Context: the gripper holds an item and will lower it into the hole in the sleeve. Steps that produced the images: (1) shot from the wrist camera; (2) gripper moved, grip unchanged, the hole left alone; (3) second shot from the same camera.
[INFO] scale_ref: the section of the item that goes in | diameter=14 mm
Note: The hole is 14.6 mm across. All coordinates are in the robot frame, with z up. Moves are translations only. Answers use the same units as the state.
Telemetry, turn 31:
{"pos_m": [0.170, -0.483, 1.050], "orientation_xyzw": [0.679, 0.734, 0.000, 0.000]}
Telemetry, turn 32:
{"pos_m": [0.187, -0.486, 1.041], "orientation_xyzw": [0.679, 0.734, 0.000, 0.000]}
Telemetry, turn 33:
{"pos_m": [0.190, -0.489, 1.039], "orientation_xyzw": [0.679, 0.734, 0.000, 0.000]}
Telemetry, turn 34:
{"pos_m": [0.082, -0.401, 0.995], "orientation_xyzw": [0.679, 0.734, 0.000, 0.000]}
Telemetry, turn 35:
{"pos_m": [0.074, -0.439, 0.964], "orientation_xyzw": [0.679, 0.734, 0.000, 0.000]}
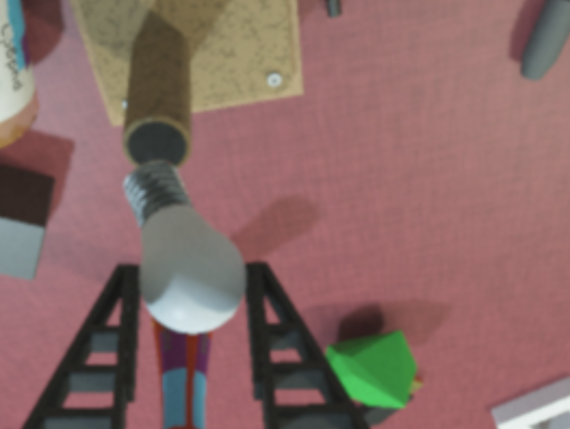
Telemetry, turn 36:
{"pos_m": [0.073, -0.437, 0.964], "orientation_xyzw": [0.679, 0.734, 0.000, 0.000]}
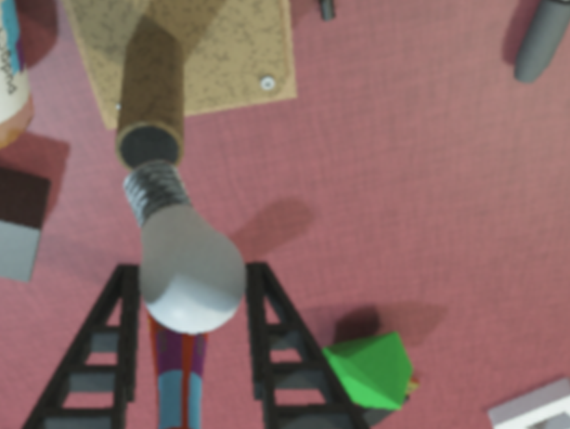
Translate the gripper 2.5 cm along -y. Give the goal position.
[0.073, -0.462, 0.964]
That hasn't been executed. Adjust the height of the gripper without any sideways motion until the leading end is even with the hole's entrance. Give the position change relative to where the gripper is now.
[0.000, 0.000, -0.006]
